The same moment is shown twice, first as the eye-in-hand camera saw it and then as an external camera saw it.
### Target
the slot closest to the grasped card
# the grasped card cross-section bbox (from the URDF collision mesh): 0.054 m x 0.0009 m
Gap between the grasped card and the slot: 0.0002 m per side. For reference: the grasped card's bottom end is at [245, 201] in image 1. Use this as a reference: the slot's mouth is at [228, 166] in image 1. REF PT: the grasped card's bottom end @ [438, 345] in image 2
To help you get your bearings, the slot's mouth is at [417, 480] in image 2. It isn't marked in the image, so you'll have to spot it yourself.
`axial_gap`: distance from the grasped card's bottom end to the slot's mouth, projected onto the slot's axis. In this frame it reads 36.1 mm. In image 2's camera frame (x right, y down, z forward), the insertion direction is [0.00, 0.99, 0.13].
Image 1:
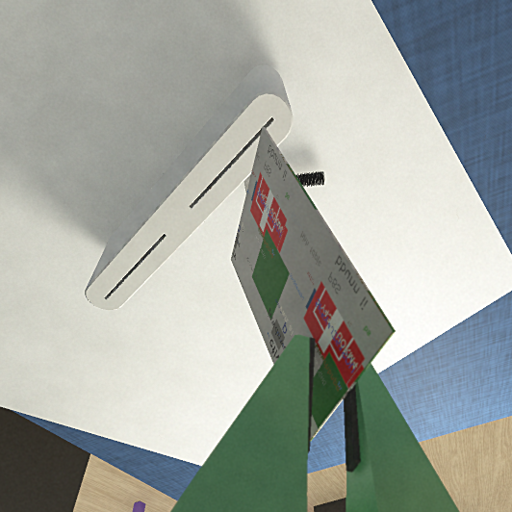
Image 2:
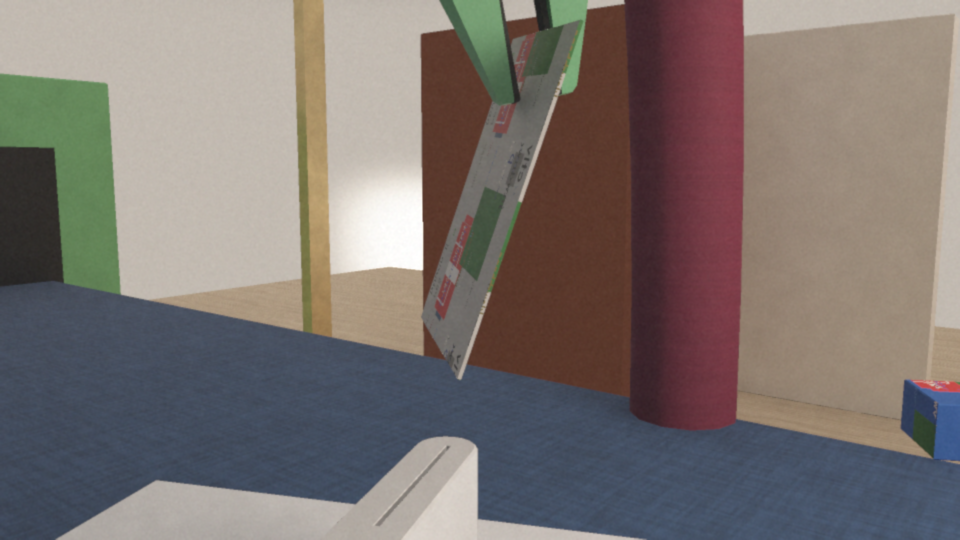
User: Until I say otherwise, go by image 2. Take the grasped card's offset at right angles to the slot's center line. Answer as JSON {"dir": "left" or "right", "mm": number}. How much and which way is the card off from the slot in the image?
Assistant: {"dir": "right", "mm": 6}
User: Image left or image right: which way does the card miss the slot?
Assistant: Image right
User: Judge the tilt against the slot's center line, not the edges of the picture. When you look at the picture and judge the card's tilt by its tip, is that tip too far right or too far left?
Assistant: The tip is too far left.
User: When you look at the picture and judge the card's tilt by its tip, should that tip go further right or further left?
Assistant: The tip should go further right.
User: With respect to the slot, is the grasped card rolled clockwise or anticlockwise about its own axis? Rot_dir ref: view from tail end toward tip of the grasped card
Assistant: anticlockwise
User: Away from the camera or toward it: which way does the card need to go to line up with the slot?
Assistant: toward
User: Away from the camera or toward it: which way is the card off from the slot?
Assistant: away
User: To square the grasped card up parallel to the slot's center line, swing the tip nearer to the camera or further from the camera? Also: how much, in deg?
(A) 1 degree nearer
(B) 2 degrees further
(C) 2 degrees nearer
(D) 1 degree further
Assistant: C
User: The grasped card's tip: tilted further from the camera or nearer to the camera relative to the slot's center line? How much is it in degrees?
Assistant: further, 2 degrees
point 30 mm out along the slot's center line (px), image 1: [226, 196]
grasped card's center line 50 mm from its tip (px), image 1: [293, 299]
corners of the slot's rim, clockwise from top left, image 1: [270, 119], [272, 121], [192, 207], [190, 205]
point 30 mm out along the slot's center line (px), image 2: [415, 371]
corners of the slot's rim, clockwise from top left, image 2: [445, 446], [449, 446], [380, 523], [375, 523]
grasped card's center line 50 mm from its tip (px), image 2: [498, 166]
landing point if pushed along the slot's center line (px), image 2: [439, 474]
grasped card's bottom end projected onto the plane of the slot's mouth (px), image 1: [245, 164]
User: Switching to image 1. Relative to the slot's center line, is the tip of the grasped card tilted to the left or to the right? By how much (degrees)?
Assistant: left, 17 degrees
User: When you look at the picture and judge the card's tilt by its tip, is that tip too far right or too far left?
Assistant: The tip is too far left.
